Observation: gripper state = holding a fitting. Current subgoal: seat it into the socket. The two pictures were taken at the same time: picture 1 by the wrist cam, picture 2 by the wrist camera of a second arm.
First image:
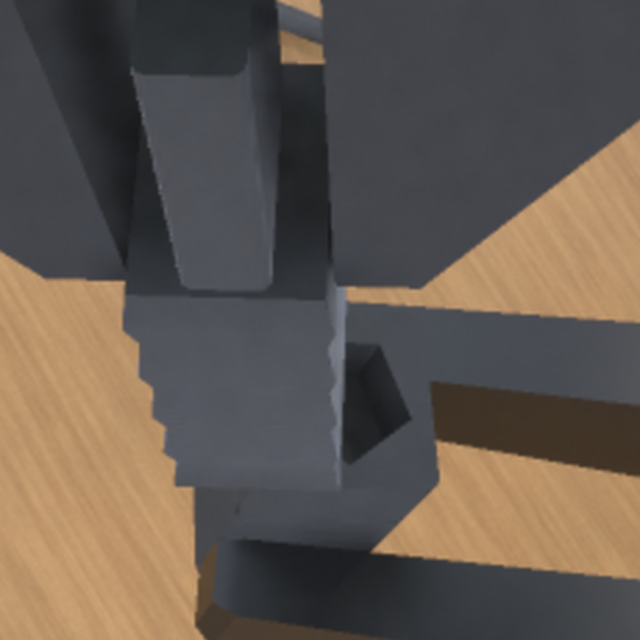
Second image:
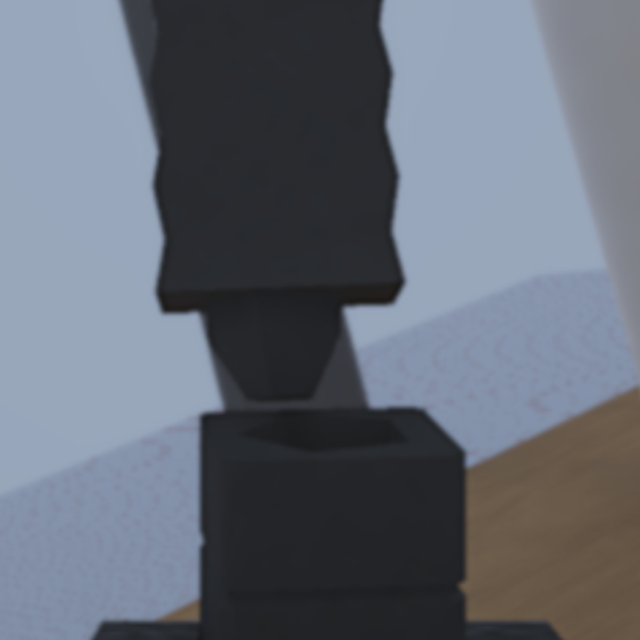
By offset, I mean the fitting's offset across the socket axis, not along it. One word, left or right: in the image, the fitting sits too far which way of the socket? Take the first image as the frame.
left

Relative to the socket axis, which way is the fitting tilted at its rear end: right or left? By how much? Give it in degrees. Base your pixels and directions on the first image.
16° left

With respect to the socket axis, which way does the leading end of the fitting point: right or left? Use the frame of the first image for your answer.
right

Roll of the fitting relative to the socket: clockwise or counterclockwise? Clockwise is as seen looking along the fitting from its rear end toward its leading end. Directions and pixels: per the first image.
clockwise

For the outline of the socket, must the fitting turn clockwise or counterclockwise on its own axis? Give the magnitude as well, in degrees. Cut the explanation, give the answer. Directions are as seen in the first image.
6° counterclockwise

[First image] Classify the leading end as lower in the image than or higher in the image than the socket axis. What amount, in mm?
2 mm lower

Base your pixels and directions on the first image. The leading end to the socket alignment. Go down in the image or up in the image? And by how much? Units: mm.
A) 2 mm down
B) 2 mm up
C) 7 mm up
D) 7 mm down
B

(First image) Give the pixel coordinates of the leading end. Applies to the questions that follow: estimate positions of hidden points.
[267, 412]

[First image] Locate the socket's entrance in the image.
[344, 396]

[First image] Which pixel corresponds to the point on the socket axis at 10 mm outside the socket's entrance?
[384, 341]

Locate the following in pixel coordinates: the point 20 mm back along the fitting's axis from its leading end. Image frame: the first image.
[250, 295]

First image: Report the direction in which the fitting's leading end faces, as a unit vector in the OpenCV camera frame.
[0.03, 0.47, 0.88]

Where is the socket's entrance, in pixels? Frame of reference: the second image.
[327, 432]

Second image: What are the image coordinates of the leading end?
[283, 399]

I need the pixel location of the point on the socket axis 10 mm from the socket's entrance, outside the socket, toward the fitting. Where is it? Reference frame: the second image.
[327, 259]

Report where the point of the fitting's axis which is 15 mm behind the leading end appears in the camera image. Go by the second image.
[273, 156]

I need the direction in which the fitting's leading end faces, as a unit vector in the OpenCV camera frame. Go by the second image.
[0.04, 0.96, -0.28]

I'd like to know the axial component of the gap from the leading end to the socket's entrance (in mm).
1

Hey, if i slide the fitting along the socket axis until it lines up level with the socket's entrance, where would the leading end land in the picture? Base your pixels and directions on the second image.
[283, 411]

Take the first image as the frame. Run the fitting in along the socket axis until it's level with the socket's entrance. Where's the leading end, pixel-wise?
[264, 416]

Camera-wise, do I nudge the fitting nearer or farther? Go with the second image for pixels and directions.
nearer
